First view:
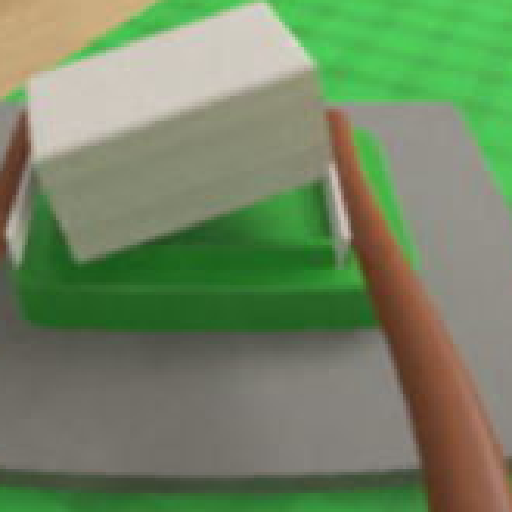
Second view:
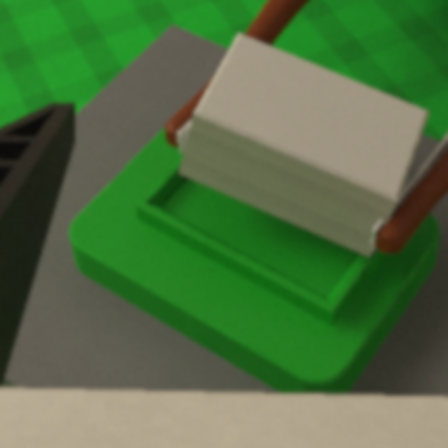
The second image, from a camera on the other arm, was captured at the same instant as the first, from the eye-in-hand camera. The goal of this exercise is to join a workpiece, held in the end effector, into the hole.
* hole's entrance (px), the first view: [199, 187]
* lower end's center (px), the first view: [190, 176]
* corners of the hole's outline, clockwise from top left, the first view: [88, 147], [312, 147], [330, 232], [69, 232]
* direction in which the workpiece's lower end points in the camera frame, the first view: [0.23, 0.82, 0.52]
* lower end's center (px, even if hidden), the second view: [291, 172]
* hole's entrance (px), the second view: [272, 204]
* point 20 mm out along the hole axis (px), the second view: [271, 152]
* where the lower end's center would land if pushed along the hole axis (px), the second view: [291, 191]
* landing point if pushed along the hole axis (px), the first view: [191, 206]
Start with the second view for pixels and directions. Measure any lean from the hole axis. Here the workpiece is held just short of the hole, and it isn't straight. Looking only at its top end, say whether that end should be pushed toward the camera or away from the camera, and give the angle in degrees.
Away from the camera, 5°
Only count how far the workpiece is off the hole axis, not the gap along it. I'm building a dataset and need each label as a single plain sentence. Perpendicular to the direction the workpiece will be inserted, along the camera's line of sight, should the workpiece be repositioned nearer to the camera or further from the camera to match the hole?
It should be repositioned nearer to the camera.
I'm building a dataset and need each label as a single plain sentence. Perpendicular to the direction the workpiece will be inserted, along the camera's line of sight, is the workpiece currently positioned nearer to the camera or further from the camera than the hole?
It is positioned further from the camera.
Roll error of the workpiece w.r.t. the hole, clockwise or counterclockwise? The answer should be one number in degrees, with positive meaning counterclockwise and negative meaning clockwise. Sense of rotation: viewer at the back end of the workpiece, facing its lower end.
14
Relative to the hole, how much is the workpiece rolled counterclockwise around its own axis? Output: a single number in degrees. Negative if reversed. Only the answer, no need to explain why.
14
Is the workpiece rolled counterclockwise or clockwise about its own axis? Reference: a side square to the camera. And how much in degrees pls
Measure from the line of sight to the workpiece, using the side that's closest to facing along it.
3 deg clockwise
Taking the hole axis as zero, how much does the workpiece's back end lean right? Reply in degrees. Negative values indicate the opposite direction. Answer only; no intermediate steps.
13
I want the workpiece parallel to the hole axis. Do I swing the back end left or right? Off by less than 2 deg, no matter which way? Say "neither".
left
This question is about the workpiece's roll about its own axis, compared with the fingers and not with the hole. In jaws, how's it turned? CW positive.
-14°
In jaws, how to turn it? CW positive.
+14°
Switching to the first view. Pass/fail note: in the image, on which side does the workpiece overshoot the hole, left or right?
Left
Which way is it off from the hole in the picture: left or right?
Left
